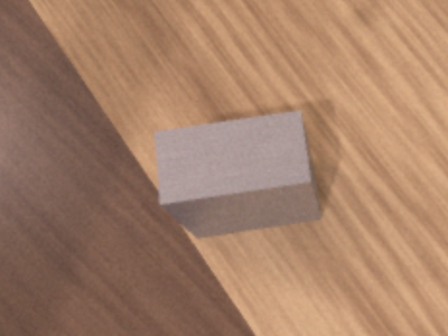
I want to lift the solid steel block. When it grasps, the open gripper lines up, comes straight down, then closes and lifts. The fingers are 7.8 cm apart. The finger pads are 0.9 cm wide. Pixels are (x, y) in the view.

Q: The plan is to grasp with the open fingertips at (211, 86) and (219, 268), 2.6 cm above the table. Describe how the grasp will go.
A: It's held firmly, and lifts cleanly.
